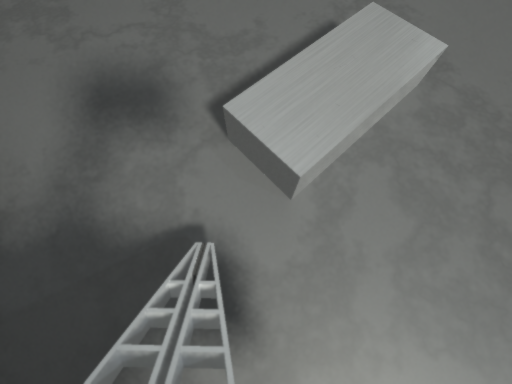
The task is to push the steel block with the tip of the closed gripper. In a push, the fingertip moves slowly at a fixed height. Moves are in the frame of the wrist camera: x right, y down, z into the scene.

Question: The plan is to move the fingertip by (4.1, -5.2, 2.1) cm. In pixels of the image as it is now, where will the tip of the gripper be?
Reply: (282, 153)

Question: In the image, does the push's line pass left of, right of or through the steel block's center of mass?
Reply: Through it

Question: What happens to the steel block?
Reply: It slides along with almost no turn.

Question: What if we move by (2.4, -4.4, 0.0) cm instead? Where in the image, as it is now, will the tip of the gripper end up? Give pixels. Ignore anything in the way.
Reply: (252, 160)
